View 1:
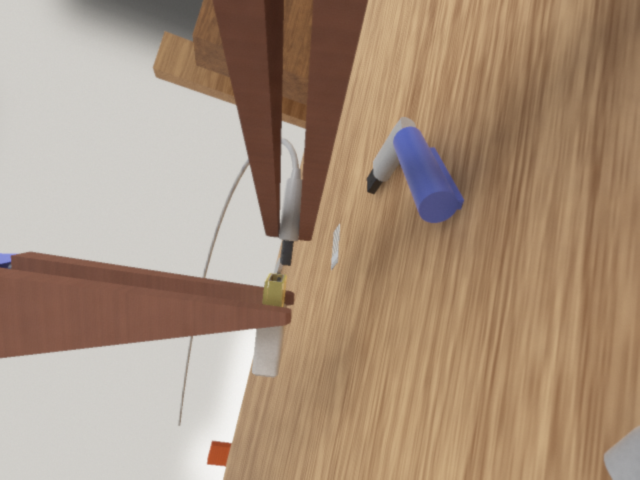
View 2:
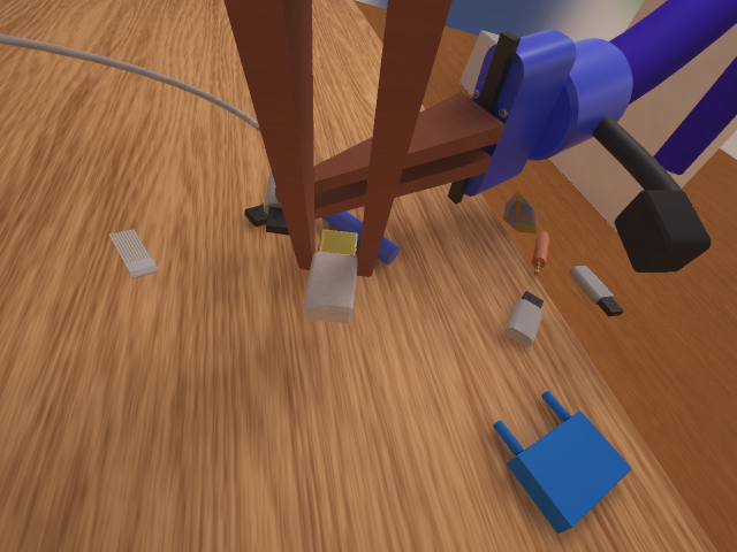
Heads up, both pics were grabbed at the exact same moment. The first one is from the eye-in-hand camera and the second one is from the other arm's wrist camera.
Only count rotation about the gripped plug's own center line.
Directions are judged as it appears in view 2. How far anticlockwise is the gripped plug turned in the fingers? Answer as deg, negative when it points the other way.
-9

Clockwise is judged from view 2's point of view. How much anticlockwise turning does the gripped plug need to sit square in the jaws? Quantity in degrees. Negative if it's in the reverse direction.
9

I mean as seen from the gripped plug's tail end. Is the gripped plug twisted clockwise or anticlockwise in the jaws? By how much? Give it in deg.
9° anticlockwise
